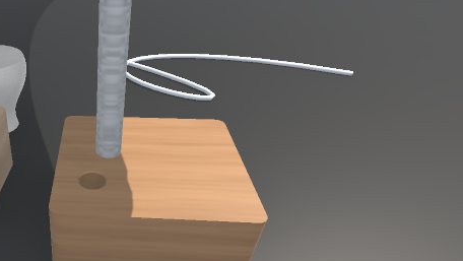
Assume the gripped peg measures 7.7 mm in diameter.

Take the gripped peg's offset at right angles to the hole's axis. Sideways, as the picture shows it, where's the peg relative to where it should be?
Too far right
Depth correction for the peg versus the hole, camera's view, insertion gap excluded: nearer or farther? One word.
nearer
